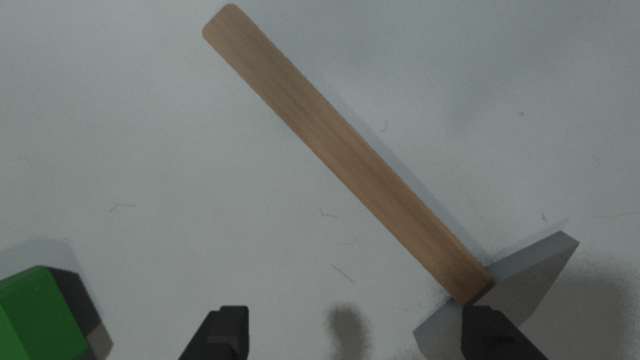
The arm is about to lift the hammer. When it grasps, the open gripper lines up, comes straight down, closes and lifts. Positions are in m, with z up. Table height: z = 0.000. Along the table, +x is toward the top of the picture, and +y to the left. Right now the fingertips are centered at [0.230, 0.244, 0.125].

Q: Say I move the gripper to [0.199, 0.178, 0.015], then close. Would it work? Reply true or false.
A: true

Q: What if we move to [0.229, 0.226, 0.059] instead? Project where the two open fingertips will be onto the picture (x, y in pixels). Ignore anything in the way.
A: [319, 258] and [469, 258]

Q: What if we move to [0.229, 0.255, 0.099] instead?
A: [221, 297] and [404, 297]

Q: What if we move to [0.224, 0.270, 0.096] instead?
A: [177, 310] and [355, 310]

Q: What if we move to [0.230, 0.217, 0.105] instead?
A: [350, 301] and [538, 301]

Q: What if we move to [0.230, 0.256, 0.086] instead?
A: [225, 280] and [395, 280]

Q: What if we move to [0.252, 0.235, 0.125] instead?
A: [286, 246] and [502, 246]

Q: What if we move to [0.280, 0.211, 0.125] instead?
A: [380, 138] and [603, 138]
